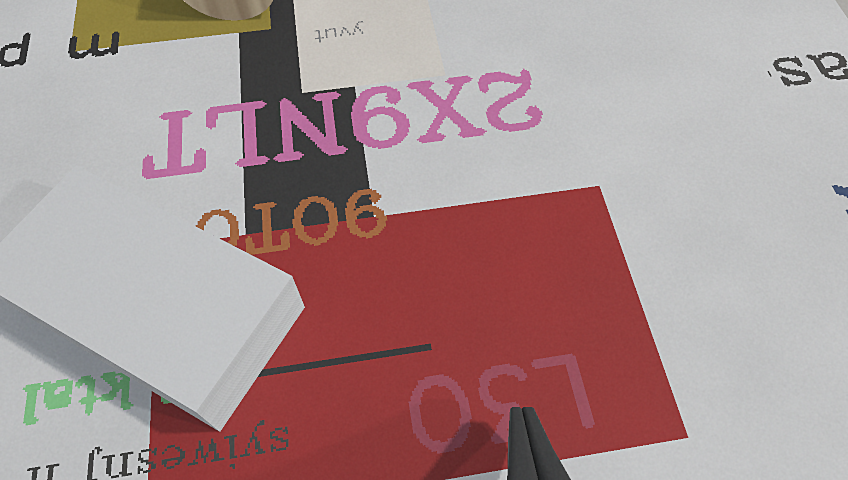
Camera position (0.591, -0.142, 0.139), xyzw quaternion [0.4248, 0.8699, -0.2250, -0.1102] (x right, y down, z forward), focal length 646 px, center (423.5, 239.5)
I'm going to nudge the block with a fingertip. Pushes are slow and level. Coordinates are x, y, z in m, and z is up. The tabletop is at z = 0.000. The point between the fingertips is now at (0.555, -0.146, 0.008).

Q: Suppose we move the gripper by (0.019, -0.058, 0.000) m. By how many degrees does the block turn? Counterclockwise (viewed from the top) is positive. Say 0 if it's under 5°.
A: 0

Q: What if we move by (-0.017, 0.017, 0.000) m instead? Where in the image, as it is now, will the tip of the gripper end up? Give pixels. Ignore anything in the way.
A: (638, 408)

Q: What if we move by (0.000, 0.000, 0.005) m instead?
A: (523, 415)
